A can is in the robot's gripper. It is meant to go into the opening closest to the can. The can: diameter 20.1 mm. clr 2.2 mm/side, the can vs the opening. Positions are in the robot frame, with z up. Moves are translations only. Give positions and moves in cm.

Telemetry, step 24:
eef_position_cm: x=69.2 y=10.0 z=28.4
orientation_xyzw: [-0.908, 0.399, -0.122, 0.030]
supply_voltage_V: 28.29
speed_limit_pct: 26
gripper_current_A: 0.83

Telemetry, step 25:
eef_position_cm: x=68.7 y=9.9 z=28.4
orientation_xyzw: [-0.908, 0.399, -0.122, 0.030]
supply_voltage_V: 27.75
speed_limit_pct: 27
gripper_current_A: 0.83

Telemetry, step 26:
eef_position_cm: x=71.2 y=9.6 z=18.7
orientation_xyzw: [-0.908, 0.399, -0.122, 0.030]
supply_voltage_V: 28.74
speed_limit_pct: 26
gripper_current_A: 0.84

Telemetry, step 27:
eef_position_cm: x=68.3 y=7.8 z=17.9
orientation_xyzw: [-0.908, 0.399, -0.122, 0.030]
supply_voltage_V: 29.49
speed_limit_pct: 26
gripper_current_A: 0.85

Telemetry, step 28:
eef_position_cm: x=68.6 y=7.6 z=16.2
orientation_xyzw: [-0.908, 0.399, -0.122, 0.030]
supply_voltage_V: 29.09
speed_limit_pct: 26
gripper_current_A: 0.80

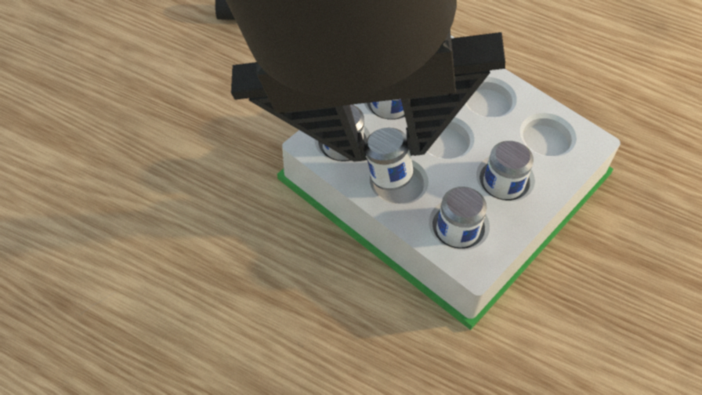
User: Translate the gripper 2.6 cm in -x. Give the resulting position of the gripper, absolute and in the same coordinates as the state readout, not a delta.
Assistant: x=66.0 y=7.6 z=16.2
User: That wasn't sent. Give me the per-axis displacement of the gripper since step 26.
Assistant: x=-2.6 y=-2.0 z=-2.5
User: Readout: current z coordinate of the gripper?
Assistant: 16.2 cm
